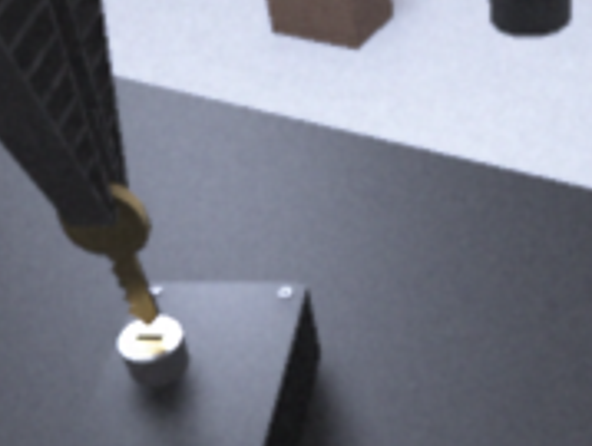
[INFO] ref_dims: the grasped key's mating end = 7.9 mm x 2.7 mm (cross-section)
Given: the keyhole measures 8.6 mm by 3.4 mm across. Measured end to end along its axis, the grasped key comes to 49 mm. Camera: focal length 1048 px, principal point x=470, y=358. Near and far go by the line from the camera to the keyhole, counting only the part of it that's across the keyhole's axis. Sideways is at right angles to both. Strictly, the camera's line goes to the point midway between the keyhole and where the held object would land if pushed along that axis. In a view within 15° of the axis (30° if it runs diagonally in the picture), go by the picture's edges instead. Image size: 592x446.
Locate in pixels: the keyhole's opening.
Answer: x=149, y=337

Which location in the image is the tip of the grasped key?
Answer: x=148, y=322

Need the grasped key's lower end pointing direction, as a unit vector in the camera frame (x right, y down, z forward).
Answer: [0.06, 0.65, 0.76]

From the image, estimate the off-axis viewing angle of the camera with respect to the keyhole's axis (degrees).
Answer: 50

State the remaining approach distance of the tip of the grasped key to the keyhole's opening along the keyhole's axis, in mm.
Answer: 1.7 mm

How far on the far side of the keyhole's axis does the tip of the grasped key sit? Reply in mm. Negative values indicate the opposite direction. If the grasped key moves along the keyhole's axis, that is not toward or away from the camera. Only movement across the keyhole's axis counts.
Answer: +4.3

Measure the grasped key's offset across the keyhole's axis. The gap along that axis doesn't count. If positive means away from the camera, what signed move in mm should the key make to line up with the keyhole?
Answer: -4.3 mm

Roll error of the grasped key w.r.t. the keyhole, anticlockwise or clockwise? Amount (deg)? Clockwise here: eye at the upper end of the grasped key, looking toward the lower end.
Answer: Unclear from this view: probably between 30° clockwise and 11° anticlockwise. I'd look again from closer, or from another side.

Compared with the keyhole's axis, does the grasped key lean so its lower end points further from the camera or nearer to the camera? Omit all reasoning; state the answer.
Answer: Further

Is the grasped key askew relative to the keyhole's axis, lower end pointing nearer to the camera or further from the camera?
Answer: Further
